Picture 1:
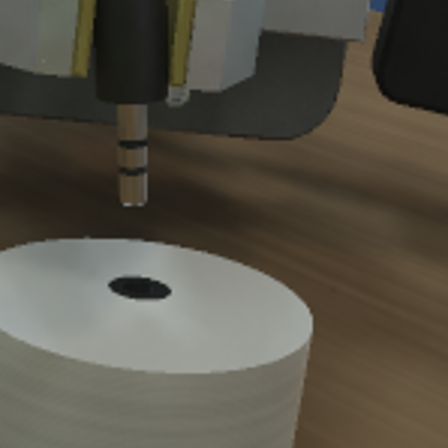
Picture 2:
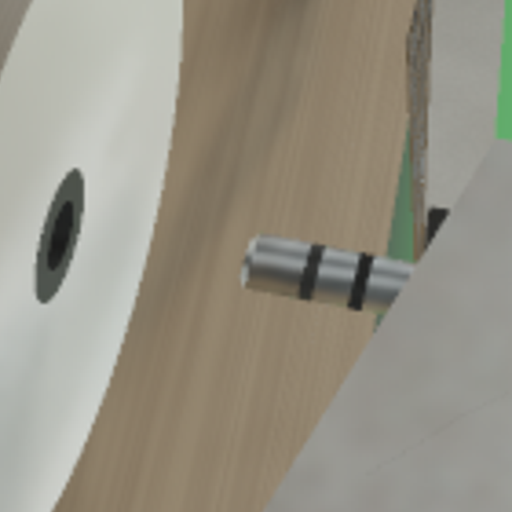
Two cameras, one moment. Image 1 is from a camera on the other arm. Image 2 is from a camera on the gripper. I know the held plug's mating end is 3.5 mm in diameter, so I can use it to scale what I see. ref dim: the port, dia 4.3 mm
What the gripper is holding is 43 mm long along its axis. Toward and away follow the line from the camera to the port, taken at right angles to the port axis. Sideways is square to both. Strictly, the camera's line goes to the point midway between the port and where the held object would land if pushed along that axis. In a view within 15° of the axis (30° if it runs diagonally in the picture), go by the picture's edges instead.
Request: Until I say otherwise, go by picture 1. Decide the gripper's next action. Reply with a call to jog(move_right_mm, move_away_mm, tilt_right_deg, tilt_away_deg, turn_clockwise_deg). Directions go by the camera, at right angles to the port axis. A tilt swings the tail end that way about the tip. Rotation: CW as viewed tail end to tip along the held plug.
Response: jog(2.2, 2.2, 8, 1, 0)
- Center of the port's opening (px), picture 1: (139, 288)
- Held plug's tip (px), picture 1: (133, 203)
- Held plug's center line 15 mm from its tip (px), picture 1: (131, 88)
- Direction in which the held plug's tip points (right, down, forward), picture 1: [0.00, 0.96, 0.27]
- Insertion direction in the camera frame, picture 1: [-0.14, 0.96, 0.25]
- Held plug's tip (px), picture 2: (246, 259)
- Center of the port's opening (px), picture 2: (60, 235)
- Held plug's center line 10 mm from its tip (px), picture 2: (386, 286)
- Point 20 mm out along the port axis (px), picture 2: (355, 256)
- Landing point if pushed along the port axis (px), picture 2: (71, 246)
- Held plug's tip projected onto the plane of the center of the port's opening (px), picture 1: (122, 292)

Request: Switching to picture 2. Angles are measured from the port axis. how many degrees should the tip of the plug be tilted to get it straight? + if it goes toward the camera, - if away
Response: -4.9°

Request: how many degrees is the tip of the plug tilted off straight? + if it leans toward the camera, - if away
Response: +4.9°

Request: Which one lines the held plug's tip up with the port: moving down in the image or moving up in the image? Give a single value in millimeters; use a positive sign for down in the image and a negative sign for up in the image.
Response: -1
